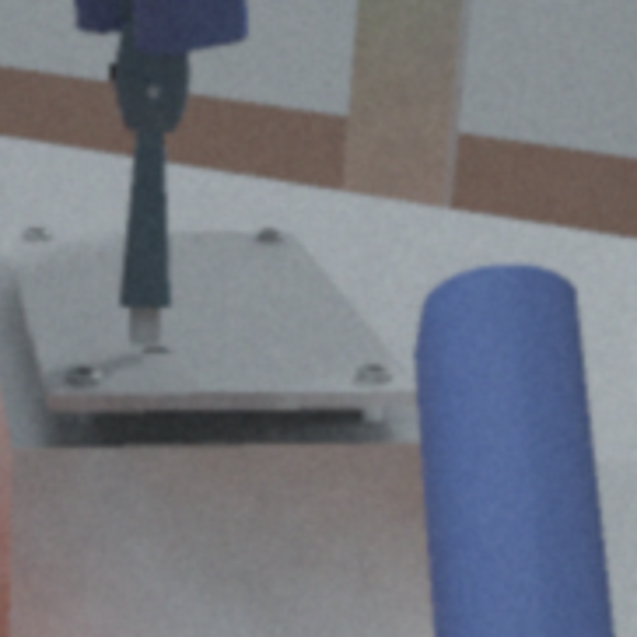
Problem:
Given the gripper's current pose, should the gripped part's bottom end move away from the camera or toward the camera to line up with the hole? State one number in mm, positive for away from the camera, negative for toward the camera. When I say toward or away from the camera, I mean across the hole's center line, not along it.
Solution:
2.6
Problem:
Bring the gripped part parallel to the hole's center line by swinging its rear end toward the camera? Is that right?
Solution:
yes
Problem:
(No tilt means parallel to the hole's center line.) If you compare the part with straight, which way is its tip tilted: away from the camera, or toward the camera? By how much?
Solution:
Toward the camera, 4 degrees
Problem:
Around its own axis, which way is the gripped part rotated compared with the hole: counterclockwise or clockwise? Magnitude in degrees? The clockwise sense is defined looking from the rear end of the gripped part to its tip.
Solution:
Hard to tell from this view: probably between 18 degrees clockwise and 34 degrees counterclockwise. I'd look again from closer, or from another side.
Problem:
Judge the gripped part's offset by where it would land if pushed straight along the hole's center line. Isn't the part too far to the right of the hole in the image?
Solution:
No
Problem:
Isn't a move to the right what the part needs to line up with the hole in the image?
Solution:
Yes
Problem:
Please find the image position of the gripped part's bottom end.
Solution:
(143, 343)
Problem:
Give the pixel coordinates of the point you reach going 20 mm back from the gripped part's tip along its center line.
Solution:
(147, 214)
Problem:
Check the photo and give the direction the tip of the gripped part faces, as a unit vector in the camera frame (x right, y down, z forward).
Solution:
[-0.04, 0.95, 0.30]
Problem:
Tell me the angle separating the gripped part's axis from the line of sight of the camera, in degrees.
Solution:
76 degrees
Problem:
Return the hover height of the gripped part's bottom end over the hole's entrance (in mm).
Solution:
1.9 mm
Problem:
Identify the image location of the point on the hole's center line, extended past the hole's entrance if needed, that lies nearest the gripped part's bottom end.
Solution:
(154, 338)
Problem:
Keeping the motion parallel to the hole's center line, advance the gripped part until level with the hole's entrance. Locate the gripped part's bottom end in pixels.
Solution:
(143, 354)
